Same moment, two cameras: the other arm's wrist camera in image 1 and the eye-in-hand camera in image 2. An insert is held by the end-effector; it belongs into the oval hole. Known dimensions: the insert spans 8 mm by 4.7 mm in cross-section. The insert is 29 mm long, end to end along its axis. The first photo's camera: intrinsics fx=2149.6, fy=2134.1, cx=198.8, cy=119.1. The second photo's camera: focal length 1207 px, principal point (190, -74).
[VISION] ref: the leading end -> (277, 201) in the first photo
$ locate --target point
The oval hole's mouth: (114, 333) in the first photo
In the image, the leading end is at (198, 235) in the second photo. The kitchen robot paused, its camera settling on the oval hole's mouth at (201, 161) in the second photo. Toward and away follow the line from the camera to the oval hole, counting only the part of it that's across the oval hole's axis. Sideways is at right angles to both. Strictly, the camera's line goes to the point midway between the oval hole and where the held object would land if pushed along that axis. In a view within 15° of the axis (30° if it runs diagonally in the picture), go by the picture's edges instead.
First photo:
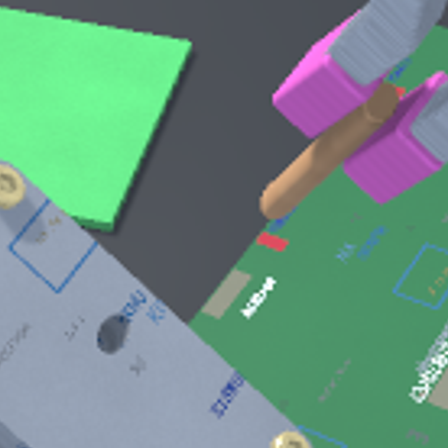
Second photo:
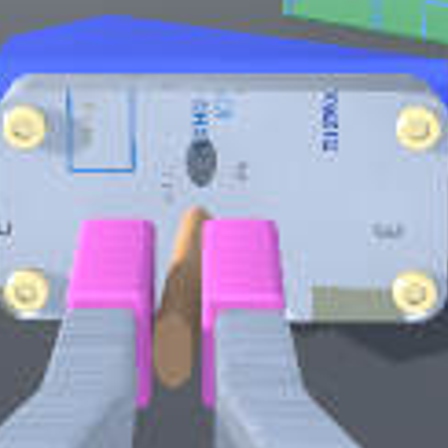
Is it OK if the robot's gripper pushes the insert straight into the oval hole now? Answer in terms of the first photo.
Not yet. Swing the insert's rear end 4° toward the bottom of the picture and 4° further from the camera, pivoting on its leading end. Move the insert 0.9 mm toward the bottom of the picture and 3.6 mm nearer to the camera. Then guide it straight in.
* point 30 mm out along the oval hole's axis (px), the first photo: (218, 253)
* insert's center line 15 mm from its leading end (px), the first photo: (329, 151)
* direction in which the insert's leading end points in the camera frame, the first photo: [-0.45, 0.49, 0.74]
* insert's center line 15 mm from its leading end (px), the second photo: (185, 289)
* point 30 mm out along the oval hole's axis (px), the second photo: (200, 228)
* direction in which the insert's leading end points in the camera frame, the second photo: [0.10, -0.15, 0.98]
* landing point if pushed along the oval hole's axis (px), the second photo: (201, 139)
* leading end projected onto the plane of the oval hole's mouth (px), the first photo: (124, 318)
